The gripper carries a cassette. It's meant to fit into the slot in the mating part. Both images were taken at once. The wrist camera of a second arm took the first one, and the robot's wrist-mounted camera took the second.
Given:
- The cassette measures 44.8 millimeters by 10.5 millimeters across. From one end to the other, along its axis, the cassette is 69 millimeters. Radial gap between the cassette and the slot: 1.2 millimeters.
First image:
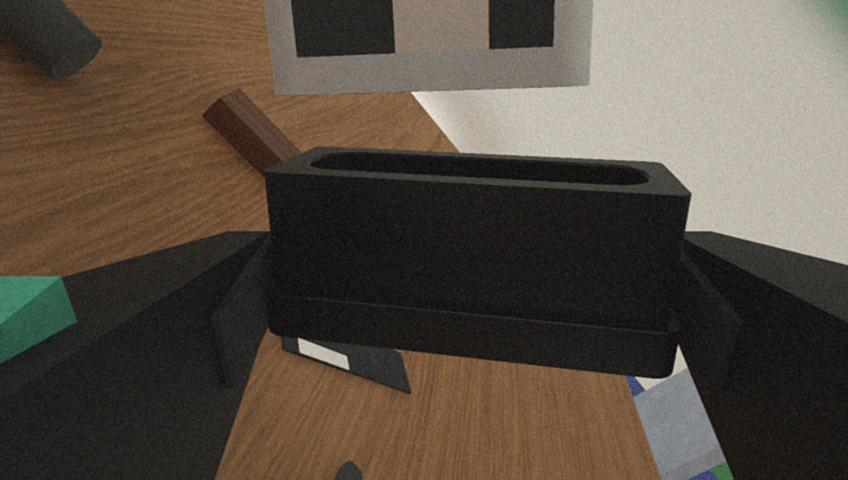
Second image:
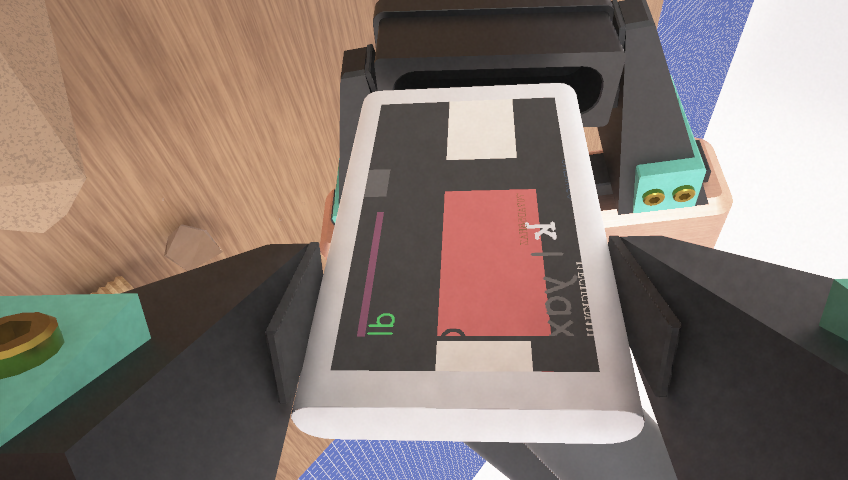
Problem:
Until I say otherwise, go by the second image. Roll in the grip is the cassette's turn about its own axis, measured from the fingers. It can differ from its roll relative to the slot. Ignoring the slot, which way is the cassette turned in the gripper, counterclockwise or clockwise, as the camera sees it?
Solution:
It's turned counterclockwise in the gripper.
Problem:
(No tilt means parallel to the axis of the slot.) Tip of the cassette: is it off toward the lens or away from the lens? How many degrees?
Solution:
Away from the lens, 2°
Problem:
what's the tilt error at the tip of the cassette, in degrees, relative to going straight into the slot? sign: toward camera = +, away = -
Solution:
-2°
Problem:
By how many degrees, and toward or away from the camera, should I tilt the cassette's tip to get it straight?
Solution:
2 degrees, toward the camera.
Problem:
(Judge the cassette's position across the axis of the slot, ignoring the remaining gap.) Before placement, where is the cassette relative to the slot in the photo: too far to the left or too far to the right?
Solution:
It's too far to the left.
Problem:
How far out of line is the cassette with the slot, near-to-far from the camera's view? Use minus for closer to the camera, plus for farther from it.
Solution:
-4.7 mm
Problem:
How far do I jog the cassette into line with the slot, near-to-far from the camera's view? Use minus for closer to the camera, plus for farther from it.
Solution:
+4.7 mm
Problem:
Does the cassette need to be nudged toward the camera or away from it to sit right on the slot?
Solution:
Away from it
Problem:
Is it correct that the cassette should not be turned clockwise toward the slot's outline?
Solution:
No
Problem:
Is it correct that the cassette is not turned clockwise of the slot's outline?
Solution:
Yes
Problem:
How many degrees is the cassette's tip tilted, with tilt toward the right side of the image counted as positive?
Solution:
3°
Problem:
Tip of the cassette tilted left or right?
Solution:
Right
